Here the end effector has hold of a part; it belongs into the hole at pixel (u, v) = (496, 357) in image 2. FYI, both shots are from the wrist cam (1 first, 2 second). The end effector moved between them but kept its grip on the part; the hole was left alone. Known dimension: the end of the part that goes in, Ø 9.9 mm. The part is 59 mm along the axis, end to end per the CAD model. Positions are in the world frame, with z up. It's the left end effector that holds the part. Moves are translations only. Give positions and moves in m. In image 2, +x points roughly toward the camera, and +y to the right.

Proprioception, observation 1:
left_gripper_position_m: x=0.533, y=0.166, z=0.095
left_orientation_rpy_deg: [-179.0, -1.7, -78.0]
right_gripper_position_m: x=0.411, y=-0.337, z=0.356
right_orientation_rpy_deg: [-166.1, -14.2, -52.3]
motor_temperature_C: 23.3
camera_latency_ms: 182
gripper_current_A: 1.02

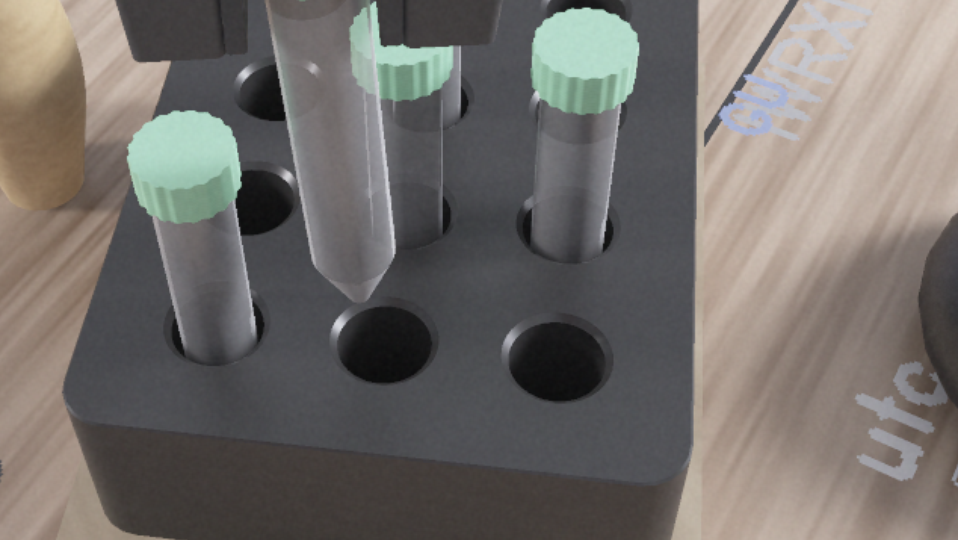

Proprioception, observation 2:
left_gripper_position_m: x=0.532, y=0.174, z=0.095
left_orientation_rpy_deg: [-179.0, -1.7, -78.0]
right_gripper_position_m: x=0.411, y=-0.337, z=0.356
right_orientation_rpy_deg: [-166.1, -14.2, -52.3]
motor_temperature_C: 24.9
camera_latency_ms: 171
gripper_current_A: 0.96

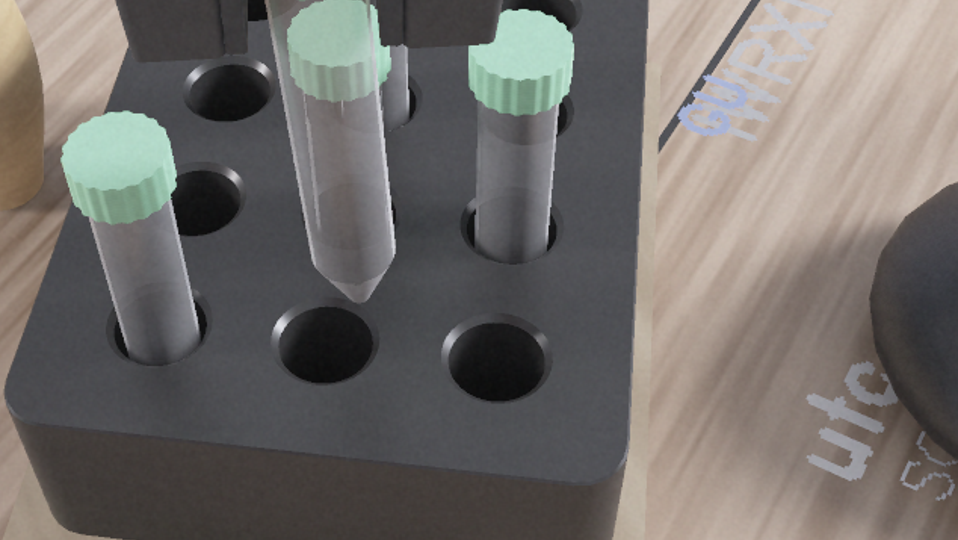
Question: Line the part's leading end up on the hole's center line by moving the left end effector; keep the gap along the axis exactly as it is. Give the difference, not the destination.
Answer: x=-0.001, y=0.017, z=0.000
